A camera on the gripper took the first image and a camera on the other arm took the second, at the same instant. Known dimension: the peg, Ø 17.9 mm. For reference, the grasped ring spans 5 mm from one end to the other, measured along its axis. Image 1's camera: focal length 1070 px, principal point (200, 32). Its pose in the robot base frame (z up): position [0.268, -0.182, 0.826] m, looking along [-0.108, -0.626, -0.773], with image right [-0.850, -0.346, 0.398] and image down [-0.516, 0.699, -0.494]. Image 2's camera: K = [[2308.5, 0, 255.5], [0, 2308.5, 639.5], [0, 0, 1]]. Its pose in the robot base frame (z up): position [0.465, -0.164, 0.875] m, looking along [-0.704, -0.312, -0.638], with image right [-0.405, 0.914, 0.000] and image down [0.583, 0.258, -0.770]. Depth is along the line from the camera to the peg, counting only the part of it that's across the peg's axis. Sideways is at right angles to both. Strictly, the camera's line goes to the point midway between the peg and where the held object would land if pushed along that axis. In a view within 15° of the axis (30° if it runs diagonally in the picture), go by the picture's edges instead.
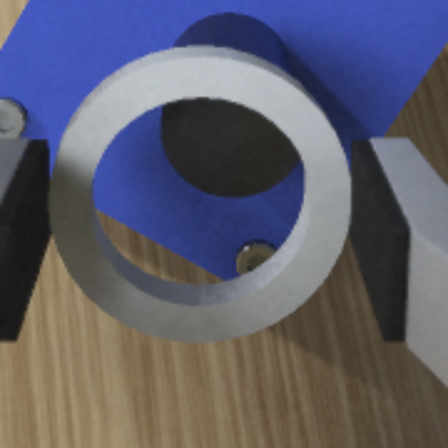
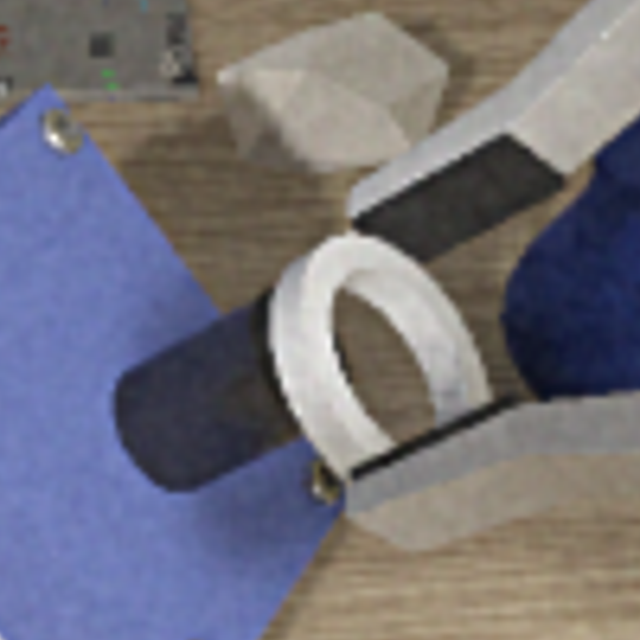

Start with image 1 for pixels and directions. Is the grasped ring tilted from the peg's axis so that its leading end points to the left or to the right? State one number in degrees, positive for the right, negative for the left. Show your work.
Leading end at (199, 186)
10 mm back along its center line: (202, 220)
If it were straight, that would be at (199, 221)
The difference has a component of 3.2 px to the right
At about 9.41 px/mm, that's 3.2 / 9.41 = 0.3 mm
Its tail end leans asin(0.3 / 10) = 2° that way, so its leading end points to the left
=> -2

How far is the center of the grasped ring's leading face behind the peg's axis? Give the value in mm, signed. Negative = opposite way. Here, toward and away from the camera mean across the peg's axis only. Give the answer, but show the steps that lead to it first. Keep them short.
Image 1: leading end at (199, 186), peg at (234, 128)
Image 2: leading end at (367, 381), peg at (301, 356)
Let g be the gap along the axis, d the offset away from image 1's camera, and s the offset to the right in image 1
s ≈ -4.4 mm
In image 1 it looks 6.3 mm out along the axis: 0.32 g + 0.95 d + 0.05 s = 6.3
In image 2 it looks 5.8 mm out along the axis: 0.81 g + 0.44 d + 0.38 s = 5.8
Solving: g = 6.7 mm, d = 4.6 mm
=> 4.6

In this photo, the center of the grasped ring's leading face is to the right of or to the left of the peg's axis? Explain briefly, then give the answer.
Leading end at (199, 186), peg at (234, 128)
Gap along the axis ≈ 6.6 mm
Pushed straight on, it lands at (199, 166)
Its miss has a component of 36.5 px to the left
Scale that way ≈ 8.27 px/mm
Offset = 36.5 / 8.27 = 4.4 mm
=> left
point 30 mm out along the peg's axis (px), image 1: (244, 231)
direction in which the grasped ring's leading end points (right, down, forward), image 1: [-0.03, -0.22, 0.98]
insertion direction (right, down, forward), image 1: [0.00, -0.23, 0.97]
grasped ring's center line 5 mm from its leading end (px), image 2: (398, 364)
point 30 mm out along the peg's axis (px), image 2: (492, 256)
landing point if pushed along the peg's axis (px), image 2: (327, 401)
